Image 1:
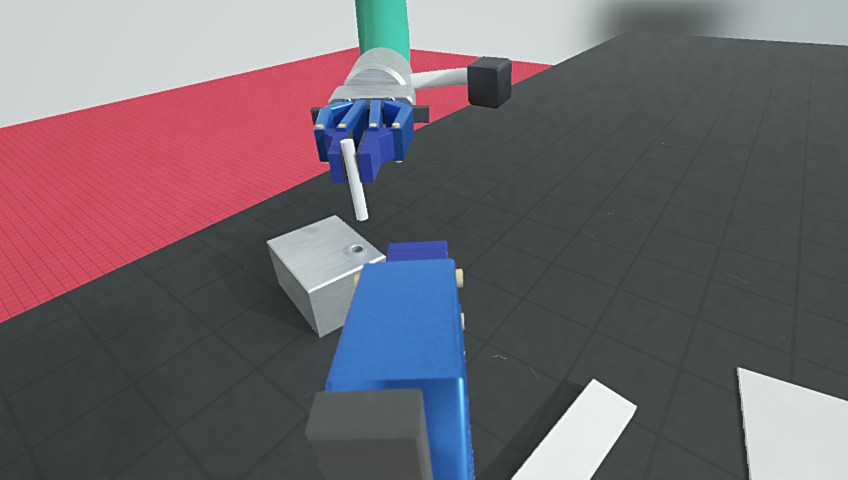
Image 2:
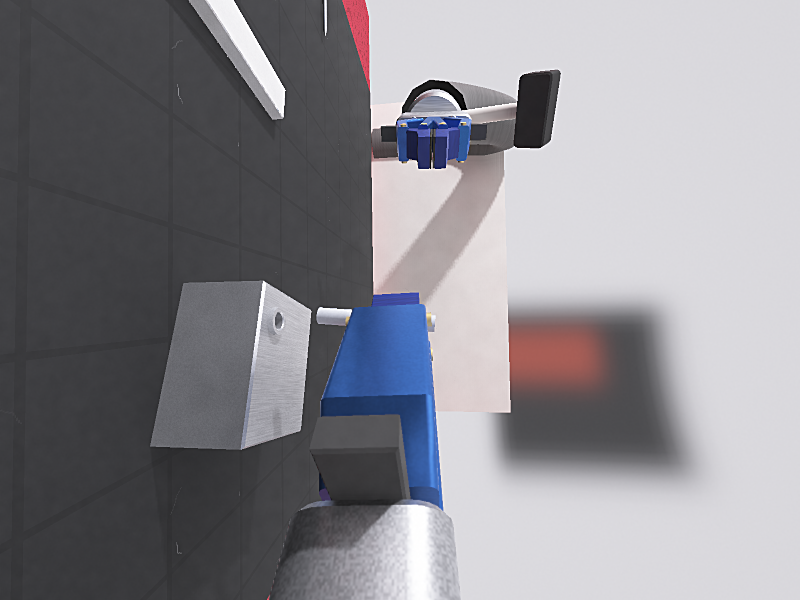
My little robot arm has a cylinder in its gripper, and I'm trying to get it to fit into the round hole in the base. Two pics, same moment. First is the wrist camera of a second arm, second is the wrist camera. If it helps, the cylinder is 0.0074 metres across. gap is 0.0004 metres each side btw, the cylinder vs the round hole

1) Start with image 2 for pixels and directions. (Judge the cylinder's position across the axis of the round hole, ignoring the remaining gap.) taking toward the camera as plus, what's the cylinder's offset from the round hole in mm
+6.7 mm
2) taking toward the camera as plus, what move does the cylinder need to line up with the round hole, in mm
-6.7 mm
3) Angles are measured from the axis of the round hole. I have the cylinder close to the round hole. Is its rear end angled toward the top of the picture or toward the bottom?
Bottom
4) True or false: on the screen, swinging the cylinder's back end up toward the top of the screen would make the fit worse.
False
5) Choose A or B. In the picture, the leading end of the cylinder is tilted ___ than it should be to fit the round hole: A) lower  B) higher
B
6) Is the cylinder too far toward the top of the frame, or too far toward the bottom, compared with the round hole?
Too far toward the top
